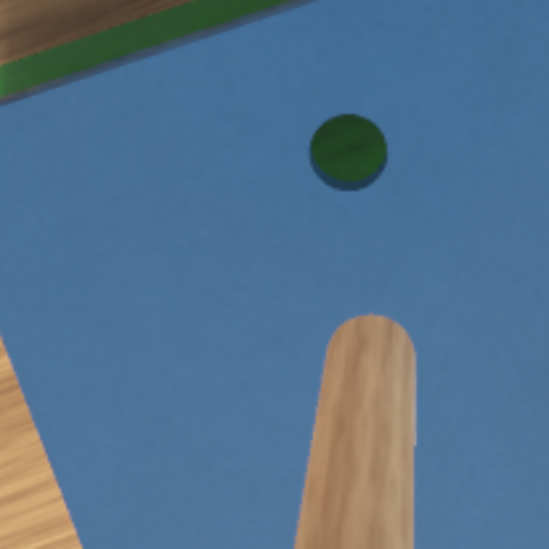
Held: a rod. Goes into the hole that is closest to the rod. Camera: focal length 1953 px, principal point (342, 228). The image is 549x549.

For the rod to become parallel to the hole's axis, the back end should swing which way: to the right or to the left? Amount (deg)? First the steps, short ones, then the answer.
Tip at (370, 357)
30 mm back along its center line: (358, 495)
If it were straight, that would be at (369, 498)
The difference has a component of 10.4 px to the left
At about 16.47 px/mm, that's 10.4 / 16.47 = 0.6 mm
Its back end leans asin(0.6 / 30) = 1° that way, so its tip points to the right
=> Right, 1°
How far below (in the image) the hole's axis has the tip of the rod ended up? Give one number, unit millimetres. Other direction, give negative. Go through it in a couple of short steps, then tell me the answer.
Tip at (370, 357), hole at (348, 152)
Gap along the axis ≈ 29.3 mm
Pushed straight in, it lands at (371, 264)
Its miss has a component of 111.8 px toward the bottom of the picture
Scale that way ≈ 10.89 px/mm
Offset = 111.8 / 10.89 = 10.3 mm
=> +10.3
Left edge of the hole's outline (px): (309, 152)
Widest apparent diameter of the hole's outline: 79 px
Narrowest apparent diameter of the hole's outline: 77 px
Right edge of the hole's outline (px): (387, 152)
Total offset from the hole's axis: 10.5 mm
